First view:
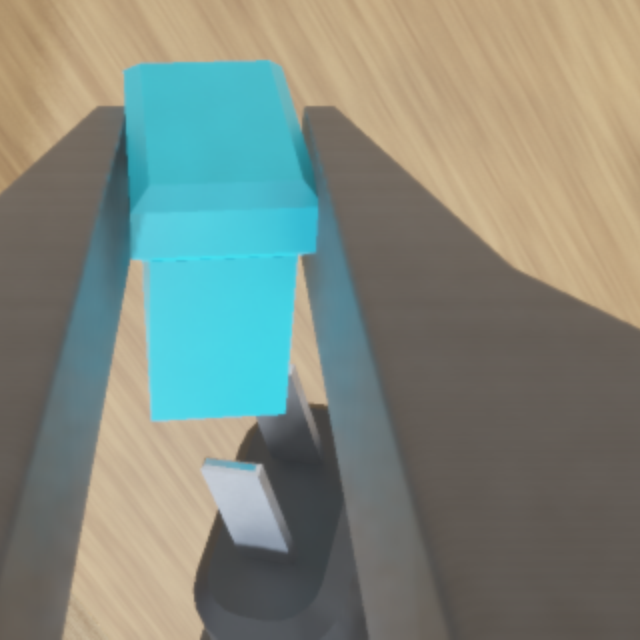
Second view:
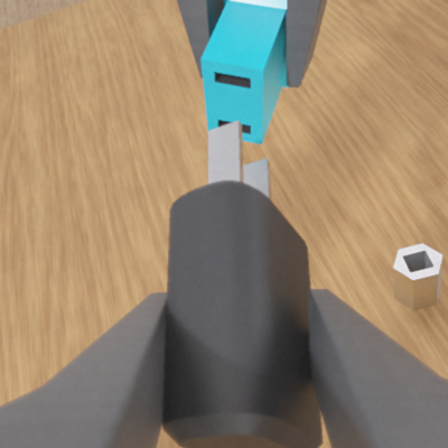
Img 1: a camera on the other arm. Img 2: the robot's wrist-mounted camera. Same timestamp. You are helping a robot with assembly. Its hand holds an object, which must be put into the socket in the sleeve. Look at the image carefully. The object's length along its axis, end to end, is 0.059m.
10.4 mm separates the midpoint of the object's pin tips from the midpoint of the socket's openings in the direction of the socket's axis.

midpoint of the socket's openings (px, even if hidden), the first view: (208, 341)
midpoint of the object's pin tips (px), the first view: (248, 412)
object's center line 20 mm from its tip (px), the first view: (289, 517)
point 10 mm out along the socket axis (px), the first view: (206, 412)
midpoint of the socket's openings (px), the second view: (233, 104)
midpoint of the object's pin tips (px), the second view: (240, 145)
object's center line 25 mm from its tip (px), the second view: (243, 257)
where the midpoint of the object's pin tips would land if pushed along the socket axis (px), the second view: (254, 108)
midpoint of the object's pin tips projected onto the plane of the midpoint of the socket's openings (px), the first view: (252, 339)
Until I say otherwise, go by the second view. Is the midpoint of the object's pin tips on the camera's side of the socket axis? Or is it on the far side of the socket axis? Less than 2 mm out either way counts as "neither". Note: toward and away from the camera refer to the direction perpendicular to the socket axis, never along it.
neither
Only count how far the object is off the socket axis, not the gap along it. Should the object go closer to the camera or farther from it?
Farther
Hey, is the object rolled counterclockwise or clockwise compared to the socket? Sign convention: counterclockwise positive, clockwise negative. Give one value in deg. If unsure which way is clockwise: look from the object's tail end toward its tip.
+25
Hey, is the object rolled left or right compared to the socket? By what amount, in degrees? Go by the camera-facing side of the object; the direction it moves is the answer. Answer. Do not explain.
25° left
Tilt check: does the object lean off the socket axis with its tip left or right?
left
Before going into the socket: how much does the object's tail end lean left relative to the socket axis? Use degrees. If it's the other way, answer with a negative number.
-17
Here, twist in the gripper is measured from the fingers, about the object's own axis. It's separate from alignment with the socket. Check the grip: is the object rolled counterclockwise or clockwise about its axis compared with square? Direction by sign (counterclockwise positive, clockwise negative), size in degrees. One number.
+26
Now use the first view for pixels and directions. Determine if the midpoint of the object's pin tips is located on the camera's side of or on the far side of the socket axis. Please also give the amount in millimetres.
1 mm to the far side
